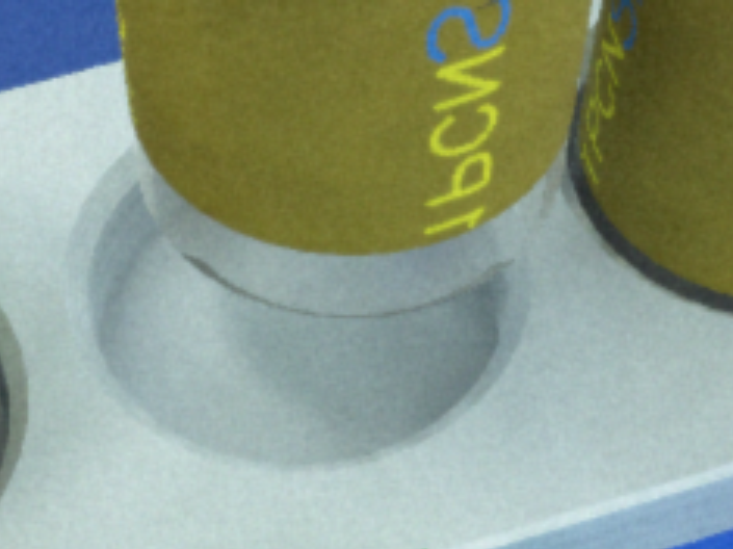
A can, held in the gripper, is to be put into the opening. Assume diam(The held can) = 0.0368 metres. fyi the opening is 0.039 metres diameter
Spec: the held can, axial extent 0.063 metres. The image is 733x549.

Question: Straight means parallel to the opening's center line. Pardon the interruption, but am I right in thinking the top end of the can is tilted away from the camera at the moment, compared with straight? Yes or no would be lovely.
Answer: Yes
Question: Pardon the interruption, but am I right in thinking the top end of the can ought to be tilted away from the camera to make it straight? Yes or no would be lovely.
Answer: No
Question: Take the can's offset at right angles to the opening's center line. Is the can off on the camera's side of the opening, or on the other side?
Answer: the other side
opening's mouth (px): (297, 270)
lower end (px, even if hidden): (349, 166)
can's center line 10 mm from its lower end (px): (351, 77)
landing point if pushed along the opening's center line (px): (347, 237)
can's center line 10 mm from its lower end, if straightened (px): (350, 82)
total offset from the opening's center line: 5.9 mm
